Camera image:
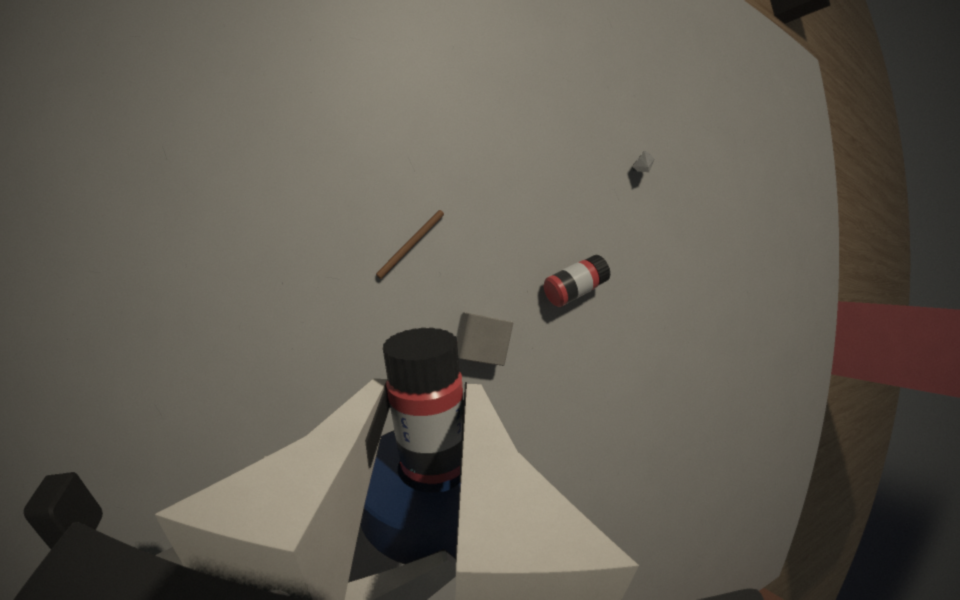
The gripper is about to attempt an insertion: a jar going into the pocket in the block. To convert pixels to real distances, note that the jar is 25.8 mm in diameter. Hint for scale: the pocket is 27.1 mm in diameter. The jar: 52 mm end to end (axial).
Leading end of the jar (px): (435, 464)
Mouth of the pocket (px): (431, 468)
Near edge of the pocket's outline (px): (432, 492)
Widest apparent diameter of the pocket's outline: 69 px
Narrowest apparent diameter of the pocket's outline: 46 px
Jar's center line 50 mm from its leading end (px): (420, 348)
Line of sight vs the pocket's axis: 47°
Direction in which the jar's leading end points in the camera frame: [0.05, 0.94, 0.34]
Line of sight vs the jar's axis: 49°
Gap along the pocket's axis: 3.7 mm
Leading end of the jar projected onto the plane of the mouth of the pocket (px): (435, 471)
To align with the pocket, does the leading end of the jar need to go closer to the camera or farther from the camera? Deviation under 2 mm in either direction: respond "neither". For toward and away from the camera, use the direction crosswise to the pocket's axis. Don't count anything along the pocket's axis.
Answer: neither
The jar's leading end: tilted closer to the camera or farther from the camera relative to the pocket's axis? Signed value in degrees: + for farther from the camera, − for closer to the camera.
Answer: -1
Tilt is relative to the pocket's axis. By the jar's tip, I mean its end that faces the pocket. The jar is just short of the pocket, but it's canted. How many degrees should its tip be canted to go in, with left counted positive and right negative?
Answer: +5°
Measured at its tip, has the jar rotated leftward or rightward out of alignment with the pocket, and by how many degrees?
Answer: Rightward, 5°
